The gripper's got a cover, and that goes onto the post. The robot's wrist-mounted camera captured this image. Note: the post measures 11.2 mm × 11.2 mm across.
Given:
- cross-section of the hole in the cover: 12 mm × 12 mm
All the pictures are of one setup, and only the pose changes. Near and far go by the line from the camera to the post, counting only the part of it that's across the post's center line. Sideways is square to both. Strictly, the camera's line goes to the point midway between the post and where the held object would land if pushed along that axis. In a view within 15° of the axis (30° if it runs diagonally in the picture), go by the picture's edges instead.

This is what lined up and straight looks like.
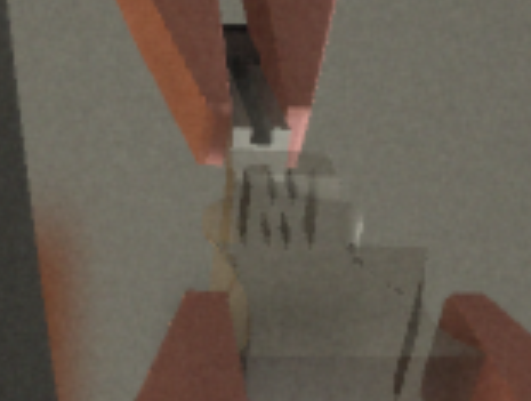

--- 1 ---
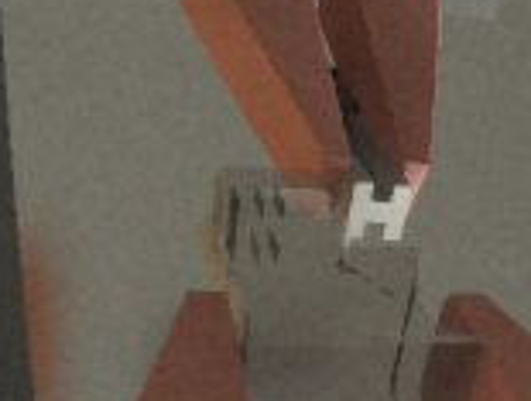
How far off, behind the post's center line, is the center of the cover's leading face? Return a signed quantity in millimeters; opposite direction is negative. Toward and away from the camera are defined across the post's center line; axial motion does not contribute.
-11.4
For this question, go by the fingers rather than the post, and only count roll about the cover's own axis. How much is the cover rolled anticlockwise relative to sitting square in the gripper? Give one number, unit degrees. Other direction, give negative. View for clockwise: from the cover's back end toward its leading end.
0.0

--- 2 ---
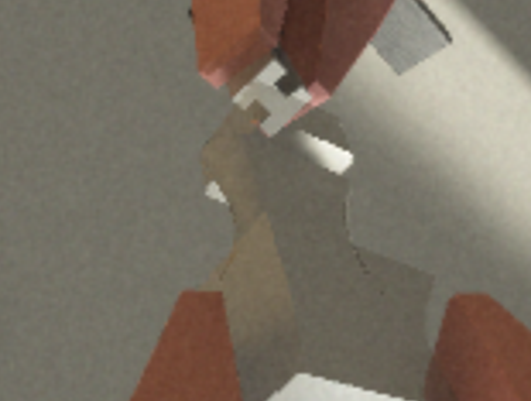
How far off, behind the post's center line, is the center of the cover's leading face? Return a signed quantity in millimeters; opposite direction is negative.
-2.5
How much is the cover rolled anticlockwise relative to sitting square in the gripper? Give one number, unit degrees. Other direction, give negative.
-25.5

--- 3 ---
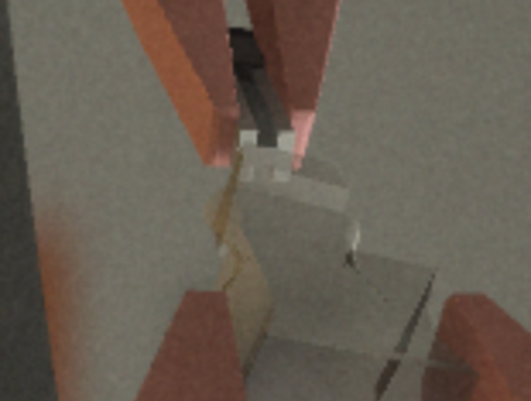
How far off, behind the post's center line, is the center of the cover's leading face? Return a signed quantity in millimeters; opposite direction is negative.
-2.8
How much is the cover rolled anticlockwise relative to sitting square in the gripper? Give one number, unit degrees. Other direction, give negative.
-12.8
